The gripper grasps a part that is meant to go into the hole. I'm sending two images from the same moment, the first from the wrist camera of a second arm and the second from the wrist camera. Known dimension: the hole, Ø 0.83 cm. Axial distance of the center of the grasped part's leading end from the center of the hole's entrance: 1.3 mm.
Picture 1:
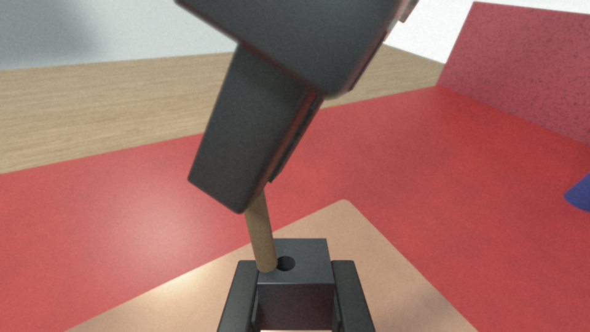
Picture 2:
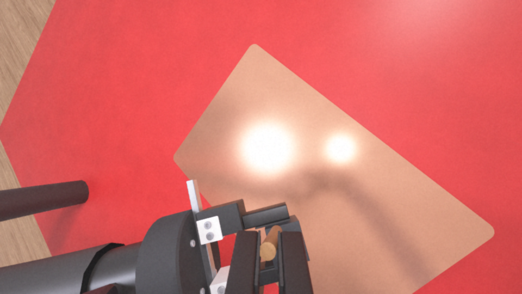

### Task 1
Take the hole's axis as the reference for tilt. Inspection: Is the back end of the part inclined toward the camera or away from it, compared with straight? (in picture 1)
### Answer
The back end is inclined 5° toward the camera.
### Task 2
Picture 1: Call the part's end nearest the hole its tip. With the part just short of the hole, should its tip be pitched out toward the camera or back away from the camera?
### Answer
Out toward the camera
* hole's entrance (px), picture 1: (285, 263)
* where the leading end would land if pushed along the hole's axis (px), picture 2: (276, 230)
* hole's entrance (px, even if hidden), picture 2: (281, 239)
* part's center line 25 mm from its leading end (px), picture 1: (256, 211)
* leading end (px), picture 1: (267, 263)
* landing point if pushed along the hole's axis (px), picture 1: (267, 266)
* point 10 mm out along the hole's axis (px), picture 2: (282, 244)
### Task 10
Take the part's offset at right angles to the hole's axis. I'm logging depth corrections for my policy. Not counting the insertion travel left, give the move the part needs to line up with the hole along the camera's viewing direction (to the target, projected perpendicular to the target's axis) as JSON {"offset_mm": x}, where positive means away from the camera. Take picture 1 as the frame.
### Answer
{"offset_mm": 0.9}
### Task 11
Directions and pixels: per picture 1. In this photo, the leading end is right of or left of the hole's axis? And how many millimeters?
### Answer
left, 6.9 mm
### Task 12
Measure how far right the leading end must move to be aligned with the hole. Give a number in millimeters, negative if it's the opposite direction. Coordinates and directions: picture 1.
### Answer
6.9
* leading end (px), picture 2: (276, 231)
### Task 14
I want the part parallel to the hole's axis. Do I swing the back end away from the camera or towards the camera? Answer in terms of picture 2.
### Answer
away
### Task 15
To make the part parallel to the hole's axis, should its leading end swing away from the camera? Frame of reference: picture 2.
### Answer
no
